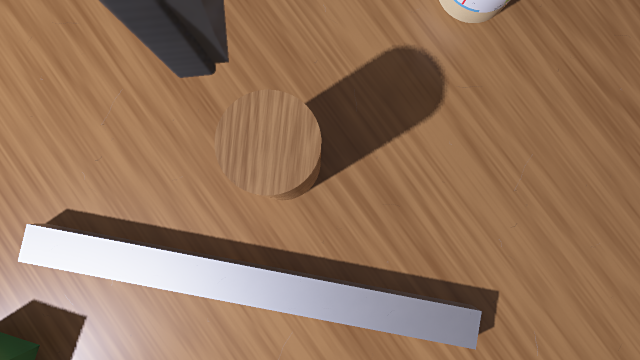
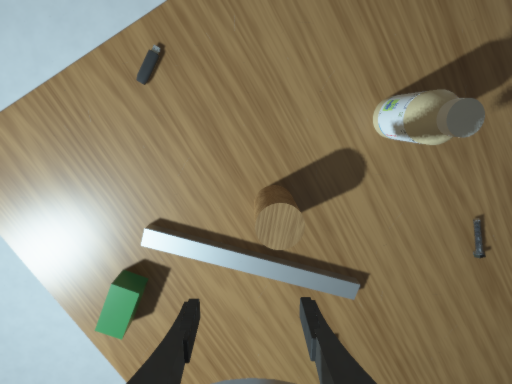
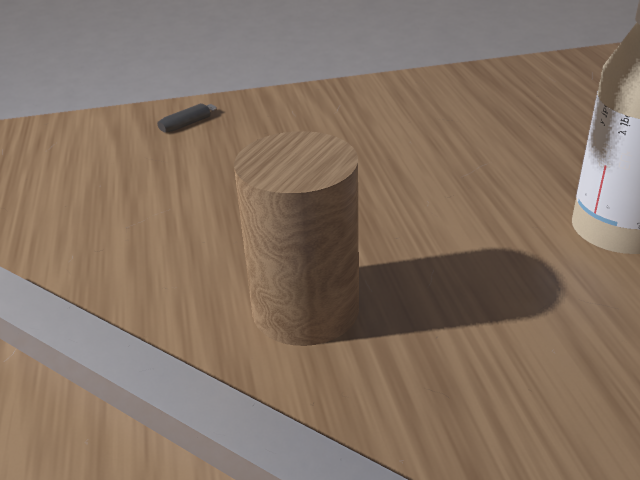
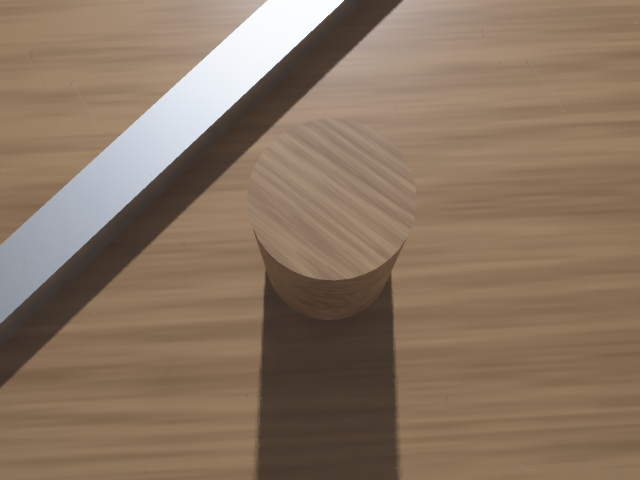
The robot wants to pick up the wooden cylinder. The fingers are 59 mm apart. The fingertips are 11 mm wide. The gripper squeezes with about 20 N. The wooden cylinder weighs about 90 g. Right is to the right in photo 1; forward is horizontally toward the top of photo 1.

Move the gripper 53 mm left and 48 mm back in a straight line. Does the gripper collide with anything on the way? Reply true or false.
false
